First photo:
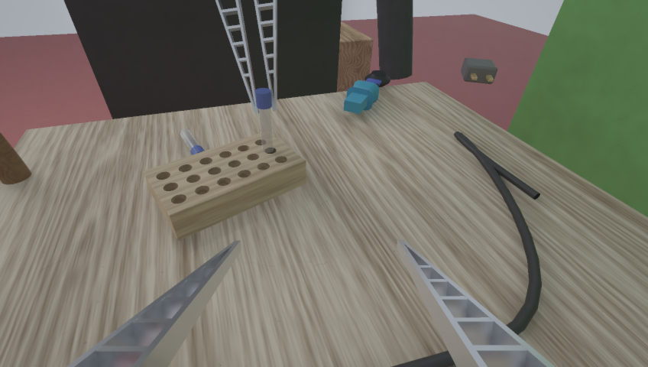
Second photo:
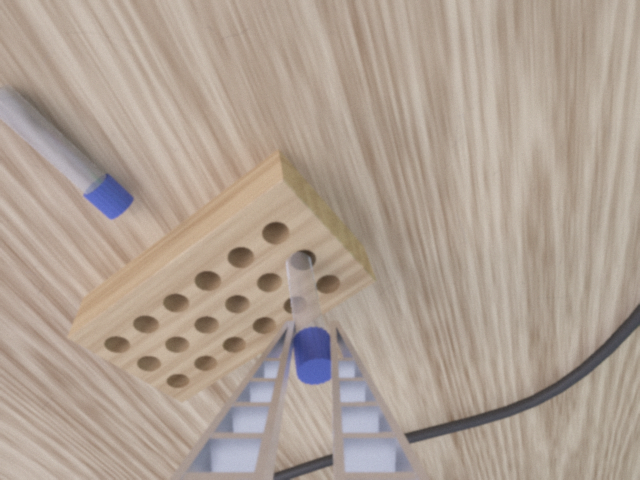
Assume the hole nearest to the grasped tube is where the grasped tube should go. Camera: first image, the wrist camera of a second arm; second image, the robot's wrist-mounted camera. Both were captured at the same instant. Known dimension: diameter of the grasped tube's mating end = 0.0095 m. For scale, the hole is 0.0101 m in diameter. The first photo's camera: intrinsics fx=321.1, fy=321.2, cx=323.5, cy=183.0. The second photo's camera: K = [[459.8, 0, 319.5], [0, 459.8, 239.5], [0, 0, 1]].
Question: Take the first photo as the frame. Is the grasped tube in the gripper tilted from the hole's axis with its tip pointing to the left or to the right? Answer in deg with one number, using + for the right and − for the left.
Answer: 0
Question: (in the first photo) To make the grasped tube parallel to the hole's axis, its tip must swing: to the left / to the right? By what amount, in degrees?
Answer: 0 degrees
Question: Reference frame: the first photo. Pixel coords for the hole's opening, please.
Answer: [270, 150]
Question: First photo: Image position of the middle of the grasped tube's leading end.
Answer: [268, 150]
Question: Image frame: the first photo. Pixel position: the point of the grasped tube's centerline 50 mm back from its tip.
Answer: [263, 94]
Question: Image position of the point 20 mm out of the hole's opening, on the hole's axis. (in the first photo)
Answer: [268, 129]
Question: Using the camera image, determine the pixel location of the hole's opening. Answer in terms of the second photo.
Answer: [303, 260]
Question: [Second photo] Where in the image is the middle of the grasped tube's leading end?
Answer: [298, 261]
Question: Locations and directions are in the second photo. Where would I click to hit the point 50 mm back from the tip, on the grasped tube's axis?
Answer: [315, 364]
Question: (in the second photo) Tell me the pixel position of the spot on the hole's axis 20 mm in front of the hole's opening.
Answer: [309, 295]
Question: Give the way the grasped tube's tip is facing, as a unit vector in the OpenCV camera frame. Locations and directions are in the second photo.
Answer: [-0.14, -0.58, 0.81]
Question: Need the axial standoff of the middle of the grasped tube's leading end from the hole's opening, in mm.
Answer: 0.4 mm
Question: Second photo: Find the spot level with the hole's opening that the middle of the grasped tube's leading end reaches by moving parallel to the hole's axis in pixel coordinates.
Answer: [298, 260]
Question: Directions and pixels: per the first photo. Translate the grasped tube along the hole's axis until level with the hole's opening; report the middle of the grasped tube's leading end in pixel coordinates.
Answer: [268, 150]
